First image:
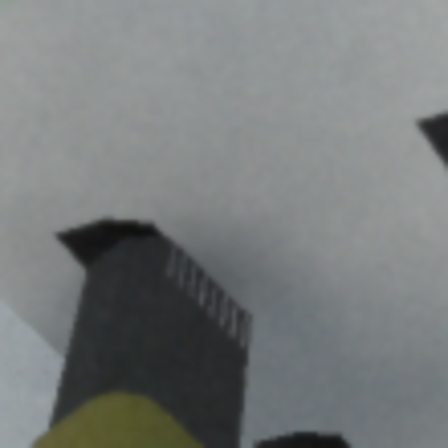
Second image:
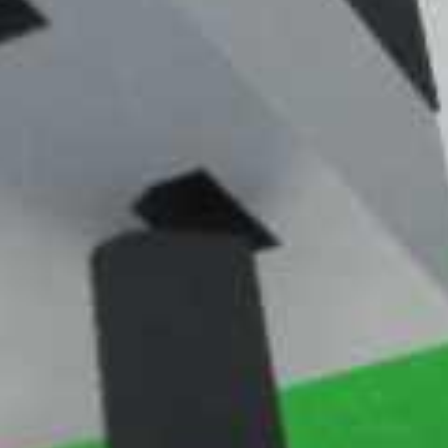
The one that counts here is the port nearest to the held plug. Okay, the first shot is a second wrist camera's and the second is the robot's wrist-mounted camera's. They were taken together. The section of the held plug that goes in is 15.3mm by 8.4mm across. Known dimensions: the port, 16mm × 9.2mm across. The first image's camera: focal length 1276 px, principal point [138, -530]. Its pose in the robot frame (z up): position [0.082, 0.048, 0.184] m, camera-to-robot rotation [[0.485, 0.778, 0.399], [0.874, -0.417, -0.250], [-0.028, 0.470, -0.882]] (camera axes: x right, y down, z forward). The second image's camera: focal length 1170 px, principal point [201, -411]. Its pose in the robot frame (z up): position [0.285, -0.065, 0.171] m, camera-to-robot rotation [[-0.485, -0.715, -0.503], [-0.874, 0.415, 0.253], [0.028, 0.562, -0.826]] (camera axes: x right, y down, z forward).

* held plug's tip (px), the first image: [178, 297]
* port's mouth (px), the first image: [138, 267]
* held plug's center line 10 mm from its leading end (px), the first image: [162, 397]
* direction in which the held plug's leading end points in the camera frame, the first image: [0.16, -0.22, 0.96]
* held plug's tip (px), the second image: [161, 244]
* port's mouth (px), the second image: [201, 221]
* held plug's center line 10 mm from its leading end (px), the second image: [177, 372]
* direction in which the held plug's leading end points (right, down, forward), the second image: [-0.16, -0.75, 0.64]
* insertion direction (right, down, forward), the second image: [-0.03, -0.56, 0.83]
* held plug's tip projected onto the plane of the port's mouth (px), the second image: [161, 219]
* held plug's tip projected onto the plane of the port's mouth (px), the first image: [178, 272]

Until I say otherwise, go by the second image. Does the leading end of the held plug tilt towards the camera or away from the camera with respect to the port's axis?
towards

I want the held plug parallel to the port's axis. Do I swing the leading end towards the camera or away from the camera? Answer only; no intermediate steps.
away

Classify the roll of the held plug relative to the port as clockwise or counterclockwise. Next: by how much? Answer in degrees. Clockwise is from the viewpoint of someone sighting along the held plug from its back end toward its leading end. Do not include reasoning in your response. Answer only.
18 degrees counterclockwise

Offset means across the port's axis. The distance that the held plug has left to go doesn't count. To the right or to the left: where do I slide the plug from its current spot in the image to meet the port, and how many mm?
To the right, 4 mm

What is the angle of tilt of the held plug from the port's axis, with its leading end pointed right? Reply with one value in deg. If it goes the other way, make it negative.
-8

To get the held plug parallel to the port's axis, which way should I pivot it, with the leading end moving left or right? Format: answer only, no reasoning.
right
